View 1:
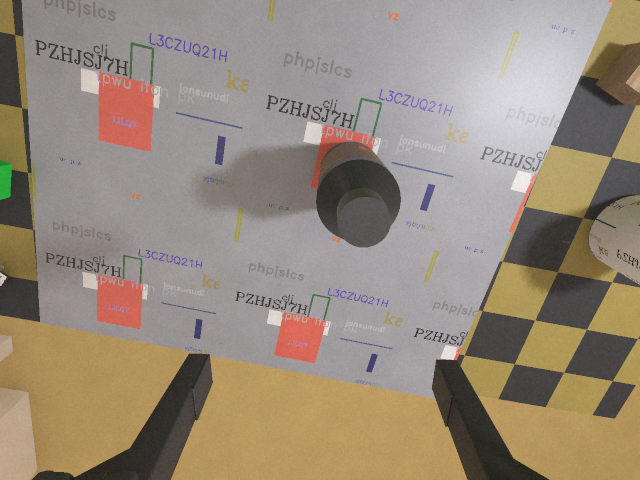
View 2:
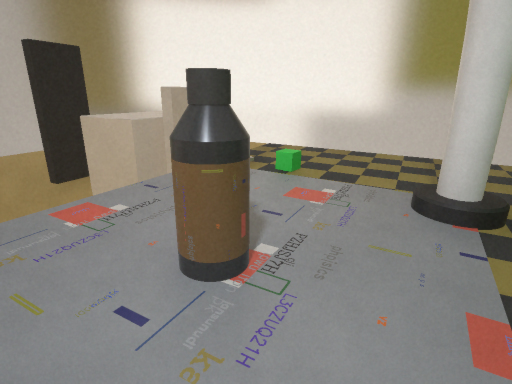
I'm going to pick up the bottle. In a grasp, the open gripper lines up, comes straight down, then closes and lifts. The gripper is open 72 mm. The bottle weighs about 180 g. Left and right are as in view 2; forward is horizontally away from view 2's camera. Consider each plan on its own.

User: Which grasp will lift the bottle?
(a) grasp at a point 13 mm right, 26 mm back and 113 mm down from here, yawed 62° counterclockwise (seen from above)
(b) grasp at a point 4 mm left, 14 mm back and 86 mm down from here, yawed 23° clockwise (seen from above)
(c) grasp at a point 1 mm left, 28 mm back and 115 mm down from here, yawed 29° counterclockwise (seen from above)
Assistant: (a)

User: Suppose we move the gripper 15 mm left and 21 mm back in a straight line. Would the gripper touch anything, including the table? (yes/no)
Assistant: no

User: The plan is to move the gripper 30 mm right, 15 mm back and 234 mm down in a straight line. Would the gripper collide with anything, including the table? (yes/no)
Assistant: yes

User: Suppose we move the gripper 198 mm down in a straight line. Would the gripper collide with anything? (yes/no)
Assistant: yes

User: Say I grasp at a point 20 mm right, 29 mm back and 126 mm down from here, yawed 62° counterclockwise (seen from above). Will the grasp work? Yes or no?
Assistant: Yes

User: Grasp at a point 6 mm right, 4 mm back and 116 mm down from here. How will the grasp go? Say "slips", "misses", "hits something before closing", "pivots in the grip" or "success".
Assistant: slips
